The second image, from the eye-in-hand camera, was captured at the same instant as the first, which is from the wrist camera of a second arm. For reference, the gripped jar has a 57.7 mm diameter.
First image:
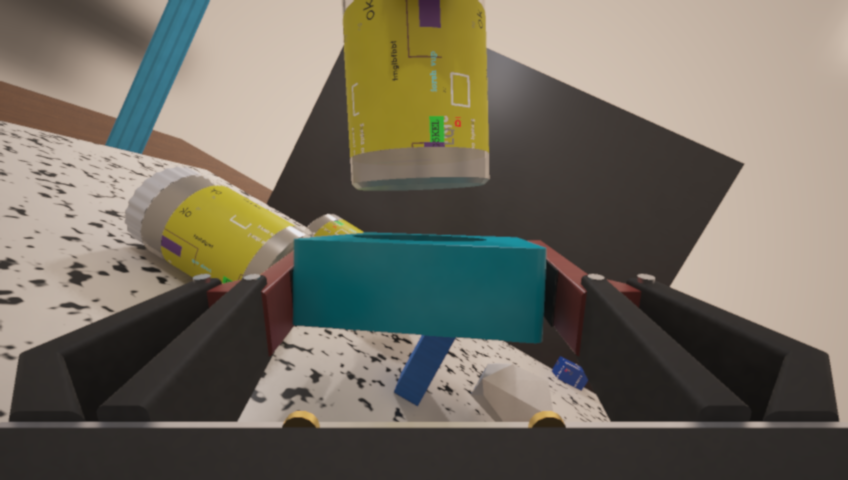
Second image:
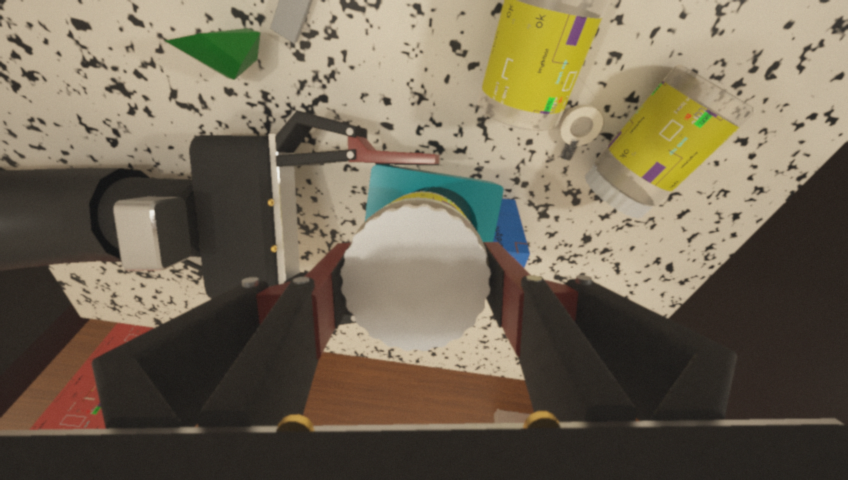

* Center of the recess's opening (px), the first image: (419, 237)
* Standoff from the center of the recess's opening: 22 mm
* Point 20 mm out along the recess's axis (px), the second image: (434, 238)
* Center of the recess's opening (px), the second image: (433, 231)
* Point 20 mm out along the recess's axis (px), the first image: (421, 192)
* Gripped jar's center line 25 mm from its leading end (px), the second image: (421, 245)
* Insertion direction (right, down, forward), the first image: [-0.03, 1.00, 0.05]
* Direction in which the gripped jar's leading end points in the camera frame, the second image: [0.03, -0.17, 0.99]
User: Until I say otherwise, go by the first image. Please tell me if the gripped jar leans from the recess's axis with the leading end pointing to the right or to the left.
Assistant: Right
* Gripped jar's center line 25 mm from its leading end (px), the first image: (418, 127)
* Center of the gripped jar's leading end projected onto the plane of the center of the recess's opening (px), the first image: (419, 238)
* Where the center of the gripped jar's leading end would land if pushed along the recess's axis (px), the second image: (422, 230)
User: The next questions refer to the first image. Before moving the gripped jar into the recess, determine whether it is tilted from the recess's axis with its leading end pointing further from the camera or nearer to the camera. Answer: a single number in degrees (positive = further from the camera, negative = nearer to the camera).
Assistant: 3
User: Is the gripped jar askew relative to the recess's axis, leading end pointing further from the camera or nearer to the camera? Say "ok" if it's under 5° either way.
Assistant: ok
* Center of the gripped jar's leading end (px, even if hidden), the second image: (422, 238)
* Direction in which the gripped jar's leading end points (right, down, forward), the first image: [0.04, 0.99, 0.10]
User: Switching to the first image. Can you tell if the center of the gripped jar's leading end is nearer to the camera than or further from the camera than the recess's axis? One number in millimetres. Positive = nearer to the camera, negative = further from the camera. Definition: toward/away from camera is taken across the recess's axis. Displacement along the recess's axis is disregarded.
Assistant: 7
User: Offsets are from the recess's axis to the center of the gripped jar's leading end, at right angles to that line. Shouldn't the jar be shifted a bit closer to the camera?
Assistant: No
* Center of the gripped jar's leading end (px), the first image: (420, 187)
